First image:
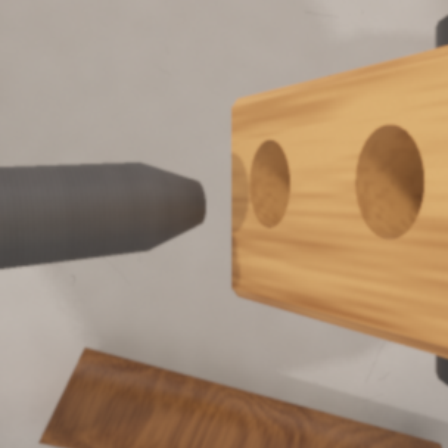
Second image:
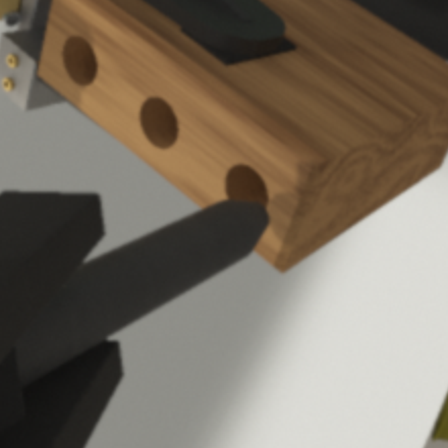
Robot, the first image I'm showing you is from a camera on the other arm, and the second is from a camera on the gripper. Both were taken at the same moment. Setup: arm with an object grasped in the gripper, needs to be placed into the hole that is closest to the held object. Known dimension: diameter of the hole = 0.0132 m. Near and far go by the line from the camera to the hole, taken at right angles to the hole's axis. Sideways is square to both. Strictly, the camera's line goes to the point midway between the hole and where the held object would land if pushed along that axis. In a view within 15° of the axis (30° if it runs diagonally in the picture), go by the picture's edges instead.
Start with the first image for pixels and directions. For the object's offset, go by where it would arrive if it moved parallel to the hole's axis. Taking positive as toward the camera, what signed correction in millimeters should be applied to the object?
+9.3 mm
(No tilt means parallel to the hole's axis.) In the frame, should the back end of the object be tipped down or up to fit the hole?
up
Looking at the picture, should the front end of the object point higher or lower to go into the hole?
lower
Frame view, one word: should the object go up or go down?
up
